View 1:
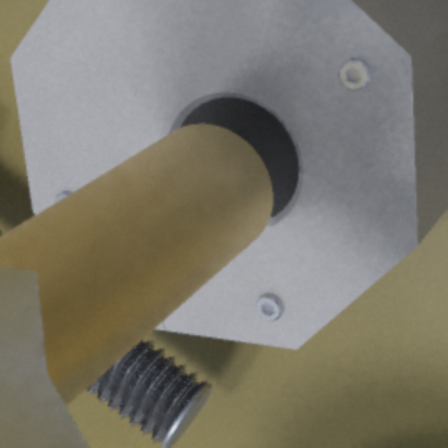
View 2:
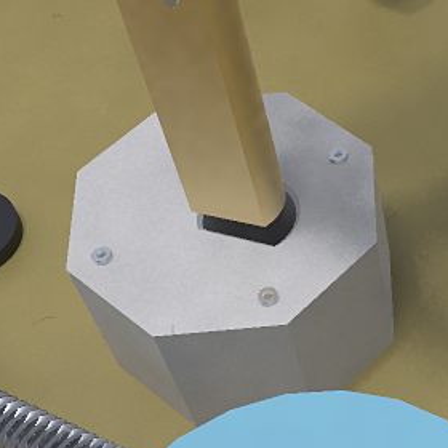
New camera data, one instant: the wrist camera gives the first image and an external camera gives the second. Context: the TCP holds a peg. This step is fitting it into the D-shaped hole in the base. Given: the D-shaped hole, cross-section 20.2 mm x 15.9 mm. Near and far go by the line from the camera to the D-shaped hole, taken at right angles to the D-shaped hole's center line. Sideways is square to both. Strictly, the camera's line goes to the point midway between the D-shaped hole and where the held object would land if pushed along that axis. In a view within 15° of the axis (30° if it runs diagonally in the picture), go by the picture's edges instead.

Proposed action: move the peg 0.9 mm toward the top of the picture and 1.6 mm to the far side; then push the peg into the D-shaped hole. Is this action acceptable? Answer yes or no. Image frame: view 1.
No. That move goes the wrong way. Move the peg 0.9 mm toward the top of the picture and 1.6 mm to the near side. Then guide it straight in.
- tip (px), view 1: (208, 189)
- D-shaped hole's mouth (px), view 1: (232, 164)
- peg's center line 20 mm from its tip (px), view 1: (143, 237)
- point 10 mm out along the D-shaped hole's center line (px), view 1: (203, 185)
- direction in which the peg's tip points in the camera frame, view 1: [0.54, -0.33, 0.77]
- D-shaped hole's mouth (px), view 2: (248, 214)
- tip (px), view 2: (238, 198)
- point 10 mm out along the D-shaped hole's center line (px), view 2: (238, 183)
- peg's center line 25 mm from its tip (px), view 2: (211, 112)
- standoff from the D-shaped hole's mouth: 7.1 mm
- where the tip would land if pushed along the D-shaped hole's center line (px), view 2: (245, 220)
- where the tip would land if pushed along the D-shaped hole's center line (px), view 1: (228, 174)
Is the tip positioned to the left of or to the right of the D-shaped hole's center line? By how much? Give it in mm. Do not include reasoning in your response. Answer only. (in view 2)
1.1 mm left
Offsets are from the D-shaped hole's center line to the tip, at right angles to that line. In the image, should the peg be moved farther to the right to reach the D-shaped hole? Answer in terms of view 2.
Yes
